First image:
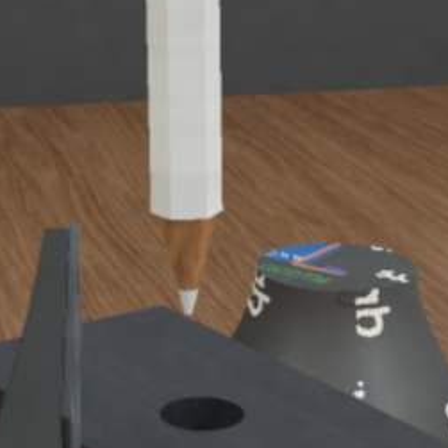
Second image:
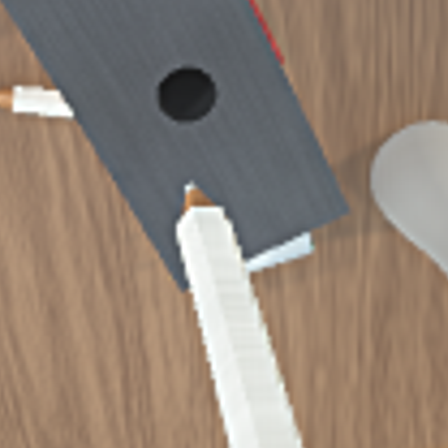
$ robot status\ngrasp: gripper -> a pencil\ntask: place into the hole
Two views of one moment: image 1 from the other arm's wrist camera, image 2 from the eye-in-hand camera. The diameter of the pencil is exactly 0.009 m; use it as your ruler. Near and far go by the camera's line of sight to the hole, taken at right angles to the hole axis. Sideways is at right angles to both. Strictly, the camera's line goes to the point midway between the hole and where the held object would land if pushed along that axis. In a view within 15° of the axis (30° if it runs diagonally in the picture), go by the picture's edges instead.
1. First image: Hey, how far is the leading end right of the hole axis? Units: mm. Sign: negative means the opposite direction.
-1.6
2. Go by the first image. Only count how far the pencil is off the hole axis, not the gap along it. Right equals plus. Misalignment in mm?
-1.6 mm
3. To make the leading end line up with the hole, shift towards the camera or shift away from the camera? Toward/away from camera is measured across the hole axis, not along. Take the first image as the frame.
towards
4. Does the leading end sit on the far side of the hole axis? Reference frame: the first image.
yes
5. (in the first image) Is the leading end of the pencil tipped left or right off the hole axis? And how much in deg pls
1° right
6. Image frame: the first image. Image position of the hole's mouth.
[201, 413]
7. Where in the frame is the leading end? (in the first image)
[188, 313]
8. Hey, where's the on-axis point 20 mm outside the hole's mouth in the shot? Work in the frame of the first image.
[201, 252]
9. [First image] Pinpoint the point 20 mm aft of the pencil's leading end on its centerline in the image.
[185, 160]
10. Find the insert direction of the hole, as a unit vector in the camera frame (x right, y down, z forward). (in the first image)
[0.01, 0.99, 0.16]
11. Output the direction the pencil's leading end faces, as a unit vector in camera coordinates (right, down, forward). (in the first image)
[0.02, 0.99, 0.14]
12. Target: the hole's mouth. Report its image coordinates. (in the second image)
[186, 95]
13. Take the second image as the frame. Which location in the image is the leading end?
[191, 185]
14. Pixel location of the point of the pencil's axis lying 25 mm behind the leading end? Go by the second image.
[216, 268]
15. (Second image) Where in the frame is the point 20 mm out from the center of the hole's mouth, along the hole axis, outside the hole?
[205, 148]
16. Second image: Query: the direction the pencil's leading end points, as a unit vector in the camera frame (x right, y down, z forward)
[-0.01, -0.61, 0.79]
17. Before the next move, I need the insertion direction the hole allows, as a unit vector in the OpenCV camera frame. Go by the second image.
[0.00, -0.60, 0.80]
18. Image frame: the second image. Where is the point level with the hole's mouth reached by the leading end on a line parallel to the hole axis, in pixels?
[184, 162]
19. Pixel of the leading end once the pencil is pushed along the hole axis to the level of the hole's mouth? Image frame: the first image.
[188, 373]
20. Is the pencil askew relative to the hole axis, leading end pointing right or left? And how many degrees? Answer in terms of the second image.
0°
